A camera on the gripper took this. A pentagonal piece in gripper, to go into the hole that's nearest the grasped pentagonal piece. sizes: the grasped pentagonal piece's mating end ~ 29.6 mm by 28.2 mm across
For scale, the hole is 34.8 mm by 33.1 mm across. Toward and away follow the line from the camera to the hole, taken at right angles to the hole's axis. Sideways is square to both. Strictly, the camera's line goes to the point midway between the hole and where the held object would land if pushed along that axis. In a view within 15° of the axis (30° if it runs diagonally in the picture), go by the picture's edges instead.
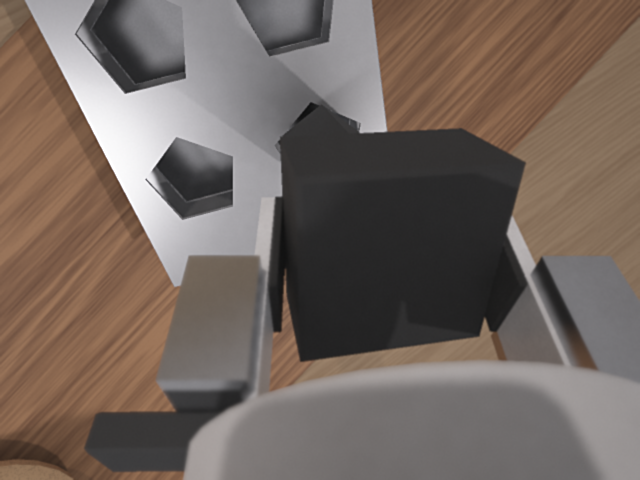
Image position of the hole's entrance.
(320, 147)
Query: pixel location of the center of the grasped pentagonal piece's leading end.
(321, 146)
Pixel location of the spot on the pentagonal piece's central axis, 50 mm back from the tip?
(356, 199)
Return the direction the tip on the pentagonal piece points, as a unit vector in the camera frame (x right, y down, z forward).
[-0.19, -0.49, 0.85]
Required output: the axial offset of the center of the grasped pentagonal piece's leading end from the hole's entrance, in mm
4.7 mm
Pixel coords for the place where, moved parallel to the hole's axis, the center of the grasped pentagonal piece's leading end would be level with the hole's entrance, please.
(319, 142)
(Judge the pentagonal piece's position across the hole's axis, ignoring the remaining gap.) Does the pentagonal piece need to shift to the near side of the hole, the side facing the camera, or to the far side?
far
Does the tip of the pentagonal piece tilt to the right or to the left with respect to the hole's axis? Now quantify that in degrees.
Left, 2.0°
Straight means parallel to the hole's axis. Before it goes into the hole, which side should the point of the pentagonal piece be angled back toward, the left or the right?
It should be angled back toward the right.
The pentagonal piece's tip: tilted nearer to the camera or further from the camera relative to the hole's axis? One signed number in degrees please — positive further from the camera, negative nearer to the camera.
0.7
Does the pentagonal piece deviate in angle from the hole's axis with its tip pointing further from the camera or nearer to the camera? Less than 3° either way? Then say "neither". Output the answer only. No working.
neither
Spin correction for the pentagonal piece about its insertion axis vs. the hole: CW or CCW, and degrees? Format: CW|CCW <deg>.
CCW 12.6
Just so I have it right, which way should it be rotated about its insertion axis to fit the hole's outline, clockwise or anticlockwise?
Anticlockwise
